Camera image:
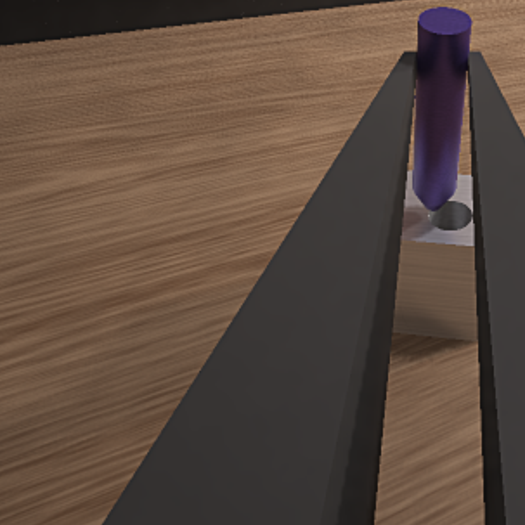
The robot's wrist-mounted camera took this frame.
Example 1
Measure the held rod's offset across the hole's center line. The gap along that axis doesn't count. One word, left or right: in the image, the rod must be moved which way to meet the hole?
right
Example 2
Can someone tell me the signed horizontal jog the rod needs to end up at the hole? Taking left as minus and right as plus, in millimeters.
+5.5 mm
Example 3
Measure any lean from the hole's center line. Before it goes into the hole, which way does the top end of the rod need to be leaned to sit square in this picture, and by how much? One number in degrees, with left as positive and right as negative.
3°
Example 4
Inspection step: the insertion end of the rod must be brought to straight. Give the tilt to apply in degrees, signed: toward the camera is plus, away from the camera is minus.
12°
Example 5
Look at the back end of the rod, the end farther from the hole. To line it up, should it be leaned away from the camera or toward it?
Away
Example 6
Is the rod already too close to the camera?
No
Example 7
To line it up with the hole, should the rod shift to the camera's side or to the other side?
the camera's side
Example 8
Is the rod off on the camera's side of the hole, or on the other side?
the other side
